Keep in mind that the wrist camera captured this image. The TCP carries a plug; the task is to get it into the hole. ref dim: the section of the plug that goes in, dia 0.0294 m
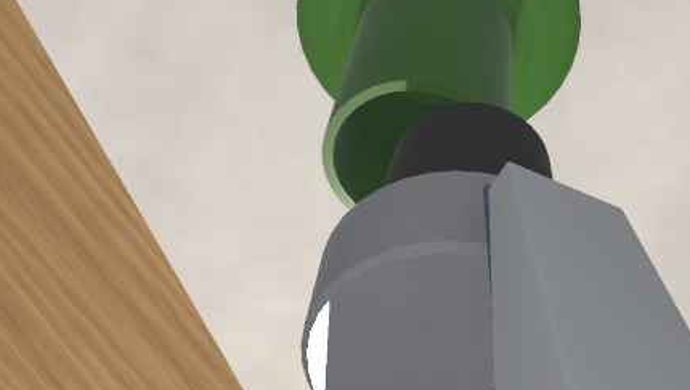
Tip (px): [471, 169]
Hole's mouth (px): [414, 161]
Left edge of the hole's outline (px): [332, 151]
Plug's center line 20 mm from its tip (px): [466, 245]
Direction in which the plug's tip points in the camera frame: [0.08, -0.51, 0.86]
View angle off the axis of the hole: 34.9°
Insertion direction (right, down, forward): [0.09, -0.50, 0.86]
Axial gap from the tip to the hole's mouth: 10 mm
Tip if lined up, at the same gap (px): [409, 193]
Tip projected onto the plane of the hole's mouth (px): [473, 137]
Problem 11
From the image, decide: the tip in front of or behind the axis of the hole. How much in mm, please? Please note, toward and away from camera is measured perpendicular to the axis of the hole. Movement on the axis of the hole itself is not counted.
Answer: 7 mm in front
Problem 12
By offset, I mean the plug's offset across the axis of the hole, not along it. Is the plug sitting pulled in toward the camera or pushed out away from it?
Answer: Pulled in toward the camera, 7 mm.
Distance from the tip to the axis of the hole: 12 mm
